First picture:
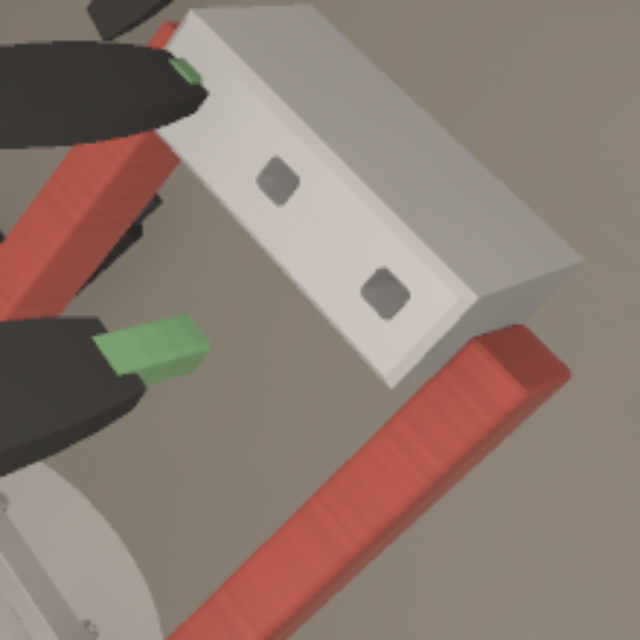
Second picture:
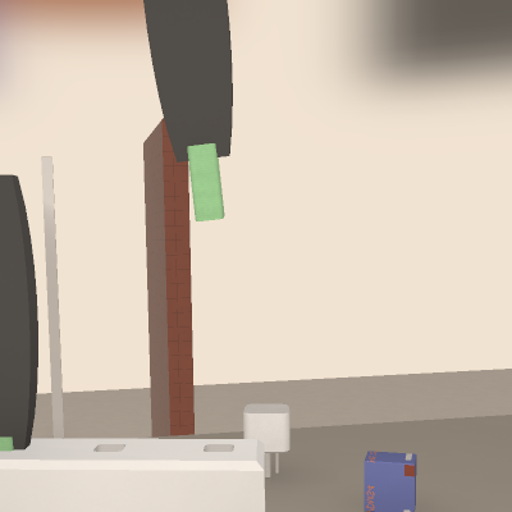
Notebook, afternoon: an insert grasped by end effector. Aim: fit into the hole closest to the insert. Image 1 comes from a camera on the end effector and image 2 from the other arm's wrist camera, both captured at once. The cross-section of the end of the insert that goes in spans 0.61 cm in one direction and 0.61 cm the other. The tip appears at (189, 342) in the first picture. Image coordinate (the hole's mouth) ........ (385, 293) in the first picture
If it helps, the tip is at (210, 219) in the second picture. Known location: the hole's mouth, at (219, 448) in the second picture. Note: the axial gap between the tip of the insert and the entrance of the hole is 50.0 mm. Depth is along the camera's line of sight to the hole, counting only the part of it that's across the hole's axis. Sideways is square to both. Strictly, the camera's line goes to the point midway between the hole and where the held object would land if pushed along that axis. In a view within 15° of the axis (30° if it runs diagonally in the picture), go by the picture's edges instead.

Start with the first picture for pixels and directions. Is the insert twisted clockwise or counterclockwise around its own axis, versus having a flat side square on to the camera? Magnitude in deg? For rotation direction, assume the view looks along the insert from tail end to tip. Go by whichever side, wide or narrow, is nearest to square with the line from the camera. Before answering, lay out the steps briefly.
Across its tip, its midline runs from (175, 323) to (203, 361)
Square to the camera, that would run from (182, 318) to (196, 366)
So it's rolled about 28° counterclockwise
Answer: 28 degrees counterclockwise

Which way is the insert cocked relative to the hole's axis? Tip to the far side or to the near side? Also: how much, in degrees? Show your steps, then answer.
If it were straight, the insert would be seen about 39° from end-on
It's seen about 47° from end-on
Its tail end leans 47 - 39 = 8° to the far side, so its tip points to the near side
Answer: 8 degrees to the near side

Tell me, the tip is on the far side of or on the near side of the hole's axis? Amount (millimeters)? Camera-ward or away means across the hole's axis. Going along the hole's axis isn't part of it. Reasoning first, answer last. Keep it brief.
The first picture: tip at (189, 342), hole at (385, 293)
The second picture: tip at (210, 219), hole at (219, 448)
Let g be the gap along the axis, d the offset away from the first picture's camera, and s the offset downward in the first picture
s ≈ -1.7 mm
In the first picture it looks 24.6 mm out along the axis: 0.51 g + 0.86 d + 0.01 s = 24.6
In the second picture it looks 48.8 mm out along the axis: 0.97 g - 0.22 d - 0.13 s = 48.8
Solving: g = 49.9 mm, d = -0.9 mm
Answer: 0.9 mm to the near side

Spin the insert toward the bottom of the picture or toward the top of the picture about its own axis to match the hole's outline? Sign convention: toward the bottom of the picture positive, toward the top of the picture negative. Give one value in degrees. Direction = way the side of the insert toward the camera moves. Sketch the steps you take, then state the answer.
Across its tip, its midline runs from (175, 323) to (203, 361)
Matched to the hole, that would run from (175, 323) to (203, 361)
So it's rolled about 0°
Answer: 0
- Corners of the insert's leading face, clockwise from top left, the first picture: (186, 308), (214, 346), (192, 376), (165, 338)
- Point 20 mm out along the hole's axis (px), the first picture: (314, 316)
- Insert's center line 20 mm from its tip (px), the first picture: (70, 375)
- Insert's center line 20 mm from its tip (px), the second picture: (199, 124)
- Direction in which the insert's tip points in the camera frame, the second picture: [0.12, 0.97, 0.21]
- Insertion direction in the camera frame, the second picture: [0.02, 0.99, 0.10]
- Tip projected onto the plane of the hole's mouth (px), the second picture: (214, 446)
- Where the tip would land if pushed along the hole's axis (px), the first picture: (387, 281)

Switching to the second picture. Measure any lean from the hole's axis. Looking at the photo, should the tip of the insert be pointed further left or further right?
It should be pointed further left.

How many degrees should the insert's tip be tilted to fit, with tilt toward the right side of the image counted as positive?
-5°
